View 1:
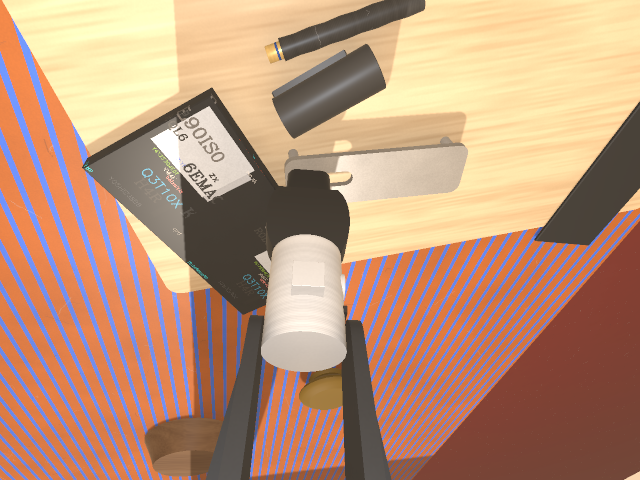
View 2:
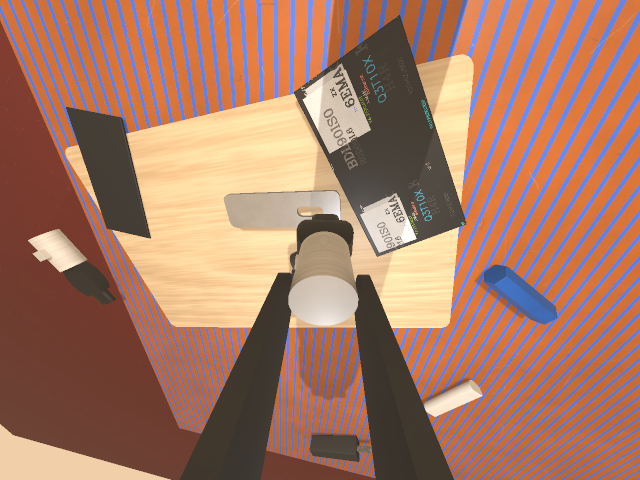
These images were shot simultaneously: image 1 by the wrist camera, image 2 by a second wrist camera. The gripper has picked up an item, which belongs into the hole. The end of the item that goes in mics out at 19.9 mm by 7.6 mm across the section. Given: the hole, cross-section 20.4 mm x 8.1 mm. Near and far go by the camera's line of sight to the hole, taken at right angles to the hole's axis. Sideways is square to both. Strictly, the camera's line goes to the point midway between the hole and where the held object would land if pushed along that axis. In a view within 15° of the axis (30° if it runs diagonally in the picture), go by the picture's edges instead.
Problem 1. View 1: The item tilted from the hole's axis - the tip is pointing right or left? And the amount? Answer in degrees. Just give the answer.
Right, 9 deg
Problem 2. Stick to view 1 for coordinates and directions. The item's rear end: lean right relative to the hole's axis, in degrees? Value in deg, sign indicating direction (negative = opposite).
-9
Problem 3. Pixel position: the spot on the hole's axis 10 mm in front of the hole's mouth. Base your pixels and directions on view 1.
[336, 191]
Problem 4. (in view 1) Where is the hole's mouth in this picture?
[332, 179]
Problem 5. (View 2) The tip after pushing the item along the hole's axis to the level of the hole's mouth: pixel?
[326, 217]
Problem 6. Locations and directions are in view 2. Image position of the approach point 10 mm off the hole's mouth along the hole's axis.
[306, 216]
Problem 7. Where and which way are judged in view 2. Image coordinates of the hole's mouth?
[309, 211]
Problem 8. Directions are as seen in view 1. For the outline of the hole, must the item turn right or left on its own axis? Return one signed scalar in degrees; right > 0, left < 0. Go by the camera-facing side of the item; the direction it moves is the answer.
-6
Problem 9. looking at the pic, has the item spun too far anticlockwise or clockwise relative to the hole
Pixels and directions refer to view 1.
clockwise
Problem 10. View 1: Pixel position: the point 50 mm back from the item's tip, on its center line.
[306, 251]
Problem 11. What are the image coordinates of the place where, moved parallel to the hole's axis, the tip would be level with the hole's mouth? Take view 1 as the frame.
[308, 173]
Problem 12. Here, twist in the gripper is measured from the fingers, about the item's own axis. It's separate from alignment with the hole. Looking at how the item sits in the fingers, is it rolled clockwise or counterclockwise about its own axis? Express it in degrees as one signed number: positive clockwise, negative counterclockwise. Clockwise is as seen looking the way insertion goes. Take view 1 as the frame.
0
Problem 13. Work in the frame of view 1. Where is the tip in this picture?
[308, 176]
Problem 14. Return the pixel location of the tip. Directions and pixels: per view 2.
[325, 218]
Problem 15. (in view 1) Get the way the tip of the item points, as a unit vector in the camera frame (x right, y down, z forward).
[-0.01, -0.69, 0.73]
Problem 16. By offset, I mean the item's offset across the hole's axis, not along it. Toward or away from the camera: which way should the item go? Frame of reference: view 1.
Away from the camera
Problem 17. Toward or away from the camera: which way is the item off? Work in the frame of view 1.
Toward the camera
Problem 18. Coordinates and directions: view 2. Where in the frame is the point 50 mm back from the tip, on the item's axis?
[324, 249]
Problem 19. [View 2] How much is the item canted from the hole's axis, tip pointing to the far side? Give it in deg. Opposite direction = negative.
6
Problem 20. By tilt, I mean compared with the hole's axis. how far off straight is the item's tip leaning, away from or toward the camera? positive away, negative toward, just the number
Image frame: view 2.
+6°
